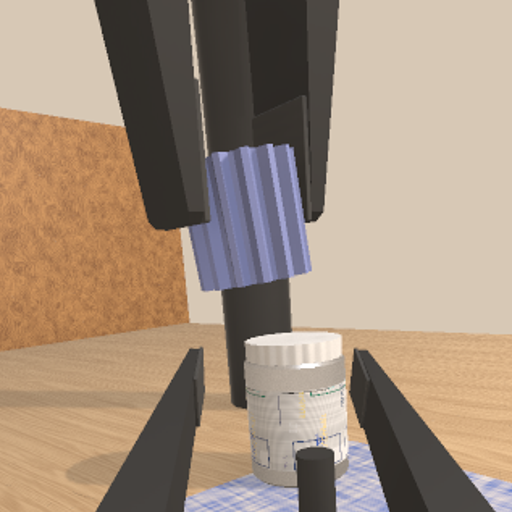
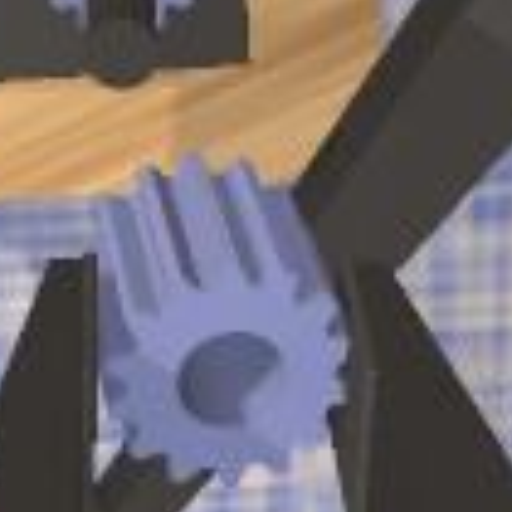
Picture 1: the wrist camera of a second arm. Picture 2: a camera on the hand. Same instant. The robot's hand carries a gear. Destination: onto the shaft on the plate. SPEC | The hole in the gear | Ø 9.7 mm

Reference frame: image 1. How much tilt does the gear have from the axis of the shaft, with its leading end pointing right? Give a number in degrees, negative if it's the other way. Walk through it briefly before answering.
Leading end at [256, 280]
20 mm back along its center line: [237, 175]
If it were straight, that would be at [249, 174]
The difference has a component of 11.4 px left
At about 5.2 px/mm, that's 11.4 / 5.2 = 2.2 mm
Its tail end leans asin(2.2 / 20) = 6° that way, so its leading end points right
So: 6
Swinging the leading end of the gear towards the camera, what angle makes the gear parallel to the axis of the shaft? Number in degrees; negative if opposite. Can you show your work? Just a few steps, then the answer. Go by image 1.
If it were straight, the gear would be seen about 89° from end-on
It's seen about 87° from end-on
Its tail end leans 89 - 87 = 2° towards the camera, so its leading end points away from the camera
So: 2
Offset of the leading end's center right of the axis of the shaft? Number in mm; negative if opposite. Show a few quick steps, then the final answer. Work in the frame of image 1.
Leading end at [256, 280], shaft at [314, 453]
Gap along the axis ≈ 36.7 mm
Pushed straight on, it lands at [268, 453]
Its miss has a component of 45.7 px left
Scale that way ≈ 4.64 px/mm
Offset = 45.7 / 4.64 = 9.8 mm
So: -9.8
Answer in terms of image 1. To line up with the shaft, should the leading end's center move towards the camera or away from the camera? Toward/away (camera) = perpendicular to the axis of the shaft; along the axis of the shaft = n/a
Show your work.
Image 1: leading end at [256, 280], shaft at [314, 453]
Image 2: leading end at [194, 258], shaft at [121, 55]
Let g be the gap along the axis, d the offset away from image 1's camera, and s the offset to the right in image 1
s ≈ -9.9 mm
In image 1 it looks 34.9 mm out along the axis: 0.94 g + 0.34 d + 0.02 s = 34.9
In image 2 it looks 19.3 mm out along the axis: 0.34 g + 0.75 d - 0.57 s = 19.3
Solving: g = 36.8 mm, d = 1.5 mm
So: Towards
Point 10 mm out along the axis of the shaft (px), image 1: [312, 407]
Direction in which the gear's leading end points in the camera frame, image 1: [0.18, 0.95, 0.27]
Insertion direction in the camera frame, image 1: [0.07, 0.97, 0.23]
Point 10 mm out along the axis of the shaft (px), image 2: [122, 87]
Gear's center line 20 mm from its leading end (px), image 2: [226, 363]
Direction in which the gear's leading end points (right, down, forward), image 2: [-0.15, -0.54, 0.83]
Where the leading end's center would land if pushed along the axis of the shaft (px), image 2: [182, 117]
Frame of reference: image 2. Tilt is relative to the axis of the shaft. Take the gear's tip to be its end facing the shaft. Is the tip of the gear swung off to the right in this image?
No.
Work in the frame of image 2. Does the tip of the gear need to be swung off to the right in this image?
Yes.
